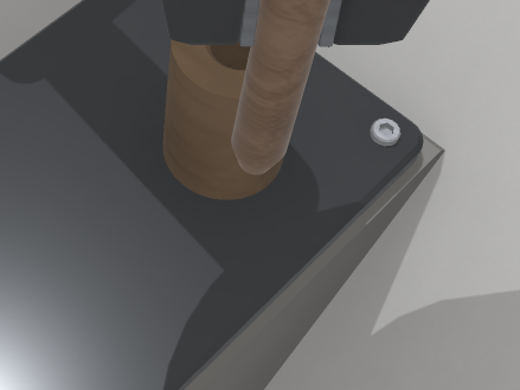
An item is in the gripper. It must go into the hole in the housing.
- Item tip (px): (254, 161)
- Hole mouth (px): (240, 42)
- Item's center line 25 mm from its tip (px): (290, 18)
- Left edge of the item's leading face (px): (238, 158)
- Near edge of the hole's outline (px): (235, 65)
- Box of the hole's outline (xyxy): [210, 19, 270, 66]
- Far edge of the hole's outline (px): (244, 20)
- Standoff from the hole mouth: 3.0 mm
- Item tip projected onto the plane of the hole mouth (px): (251, 175)
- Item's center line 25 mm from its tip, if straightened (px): (284, 23)
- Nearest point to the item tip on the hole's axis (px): (242, 27)
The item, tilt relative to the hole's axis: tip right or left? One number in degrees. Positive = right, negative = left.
-1
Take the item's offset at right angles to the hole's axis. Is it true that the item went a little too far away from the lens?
No
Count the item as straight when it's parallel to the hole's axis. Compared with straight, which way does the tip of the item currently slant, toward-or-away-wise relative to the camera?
Toward the camera
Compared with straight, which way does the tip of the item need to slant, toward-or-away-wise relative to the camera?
Away from the camera
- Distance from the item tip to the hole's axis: 20.2 mm
